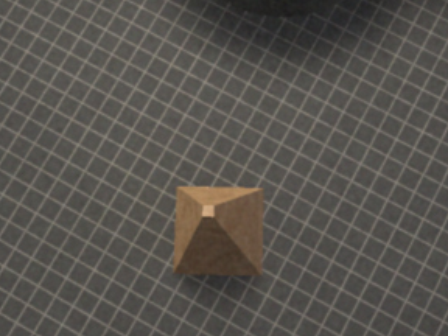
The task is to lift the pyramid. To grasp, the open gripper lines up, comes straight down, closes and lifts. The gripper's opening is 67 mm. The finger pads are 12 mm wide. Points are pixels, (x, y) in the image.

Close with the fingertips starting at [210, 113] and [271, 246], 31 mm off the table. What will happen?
A finger catches its edge, and pushes it aside.
